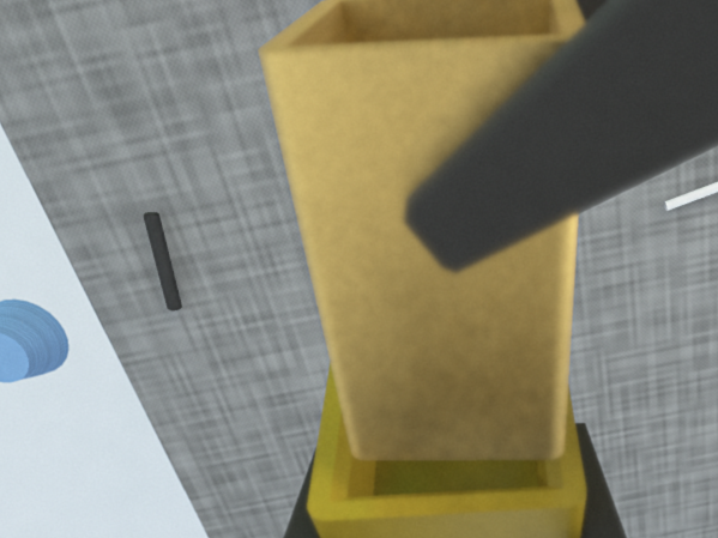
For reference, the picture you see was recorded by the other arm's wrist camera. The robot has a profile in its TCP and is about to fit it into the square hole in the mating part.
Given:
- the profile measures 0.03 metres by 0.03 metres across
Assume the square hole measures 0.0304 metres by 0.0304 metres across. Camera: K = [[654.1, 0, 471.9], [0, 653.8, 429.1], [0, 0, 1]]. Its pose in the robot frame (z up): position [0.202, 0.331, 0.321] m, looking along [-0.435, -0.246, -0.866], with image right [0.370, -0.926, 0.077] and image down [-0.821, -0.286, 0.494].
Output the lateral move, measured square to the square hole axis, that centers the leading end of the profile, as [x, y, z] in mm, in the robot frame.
[-0.7, 2.8, -1.7]
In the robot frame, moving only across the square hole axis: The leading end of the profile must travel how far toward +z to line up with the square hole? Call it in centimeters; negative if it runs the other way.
-0.17
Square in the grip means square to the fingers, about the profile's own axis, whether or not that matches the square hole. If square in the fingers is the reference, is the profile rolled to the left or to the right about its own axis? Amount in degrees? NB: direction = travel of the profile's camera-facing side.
left, 4 degrees
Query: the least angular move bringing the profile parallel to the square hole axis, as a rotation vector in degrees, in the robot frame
[4, -8, 1]
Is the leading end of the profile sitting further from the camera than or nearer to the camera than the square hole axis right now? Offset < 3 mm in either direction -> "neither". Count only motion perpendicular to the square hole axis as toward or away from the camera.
neither
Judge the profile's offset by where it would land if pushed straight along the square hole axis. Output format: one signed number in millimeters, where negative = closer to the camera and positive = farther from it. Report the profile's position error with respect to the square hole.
-1.8
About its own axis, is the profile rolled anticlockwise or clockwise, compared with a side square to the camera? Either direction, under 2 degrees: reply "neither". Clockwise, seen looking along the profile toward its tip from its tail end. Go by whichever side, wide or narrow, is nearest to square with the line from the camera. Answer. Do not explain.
clockwise
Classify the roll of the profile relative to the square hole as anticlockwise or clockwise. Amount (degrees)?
clockwise, 4 degrees
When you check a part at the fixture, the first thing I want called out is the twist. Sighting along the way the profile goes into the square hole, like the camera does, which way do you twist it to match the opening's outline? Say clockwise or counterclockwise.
counterclockwise
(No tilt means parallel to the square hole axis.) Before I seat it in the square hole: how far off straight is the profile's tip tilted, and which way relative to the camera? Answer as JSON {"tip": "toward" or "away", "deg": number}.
{"tip": "toward", "deg": 9}
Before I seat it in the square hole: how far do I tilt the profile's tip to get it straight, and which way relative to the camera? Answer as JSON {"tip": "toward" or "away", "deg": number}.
{"tip": "away", "deg": 9}
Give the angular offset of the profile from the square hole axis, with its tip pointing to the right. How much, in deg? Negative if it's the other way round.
-1
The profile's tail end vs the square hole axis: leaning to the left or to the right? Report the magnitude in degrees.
right, 1 degree
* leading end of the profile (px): (462, 392)
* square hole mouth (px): (445, 407)
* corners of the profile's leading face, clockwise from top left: (381, 340), (554, 338), (564, 459), (348, 459)
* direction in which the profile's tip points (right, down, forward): [0.05, 0.75, 0.66]
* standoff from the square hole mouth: 0.50 cm
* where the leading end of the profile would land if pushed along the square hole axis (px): (464, 414)
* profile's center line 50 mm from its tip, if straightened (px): (427, 40)
